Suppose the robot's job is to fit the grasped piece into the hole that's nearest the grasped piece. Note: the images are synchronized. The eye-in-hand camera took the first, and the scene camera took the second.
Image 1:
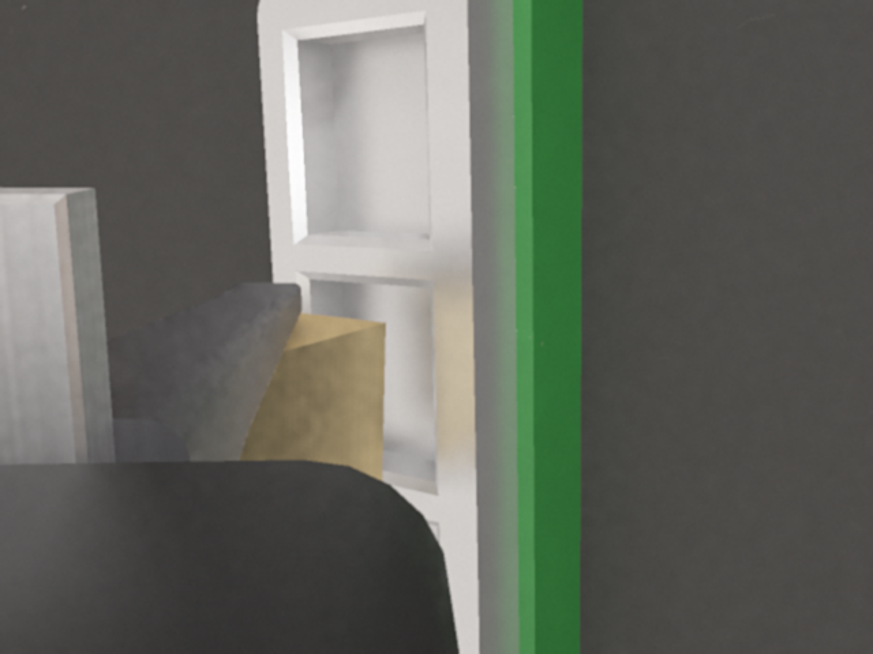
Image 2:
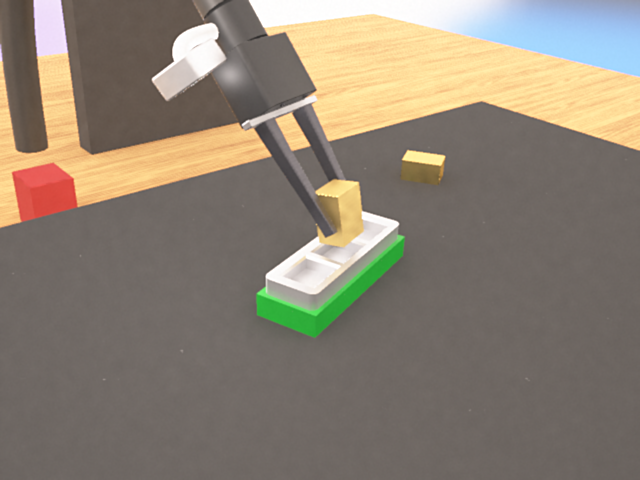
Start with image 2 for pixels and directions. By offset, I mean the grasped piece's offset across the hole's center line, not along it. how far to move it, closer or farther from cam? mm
closer, 1.2 mm
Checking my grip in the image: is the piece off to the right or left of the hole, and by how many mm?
Right, 2.4 mm
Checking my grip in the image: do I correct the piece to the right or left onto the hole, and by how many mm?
Left, 2.4 mm
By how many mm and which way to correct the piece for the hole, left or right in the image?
2.4 mm left
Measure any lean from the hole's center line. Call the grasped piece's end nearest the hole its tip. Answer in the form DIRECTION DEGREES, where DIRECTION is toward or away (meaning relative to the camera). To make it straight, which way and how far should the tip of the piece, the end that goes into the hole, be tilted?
away 2
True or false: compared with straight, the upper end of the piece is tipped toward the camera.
False
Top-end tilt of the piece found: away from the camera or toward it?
The top end is tilted 2° away from the camera.
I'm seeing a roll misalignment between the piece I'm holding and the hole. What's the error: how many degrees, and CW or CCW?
2° CW
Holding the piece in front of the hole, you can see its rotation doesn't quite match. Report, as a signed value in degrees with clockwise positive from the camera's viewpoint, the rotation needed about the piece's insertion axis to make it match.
-2 degrees
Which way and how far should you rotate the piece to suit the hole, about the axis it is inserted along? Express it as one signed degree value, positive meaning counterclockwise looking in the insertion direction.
+2°
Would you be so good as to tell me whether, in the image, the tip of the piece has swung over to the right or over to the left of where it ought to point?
It has swung 9° over to the right.
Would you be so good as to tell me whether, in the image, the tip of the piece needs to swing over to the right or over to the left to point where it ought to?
It needs to swing 9° over to the left.
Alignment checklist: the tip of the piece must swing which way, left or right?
left
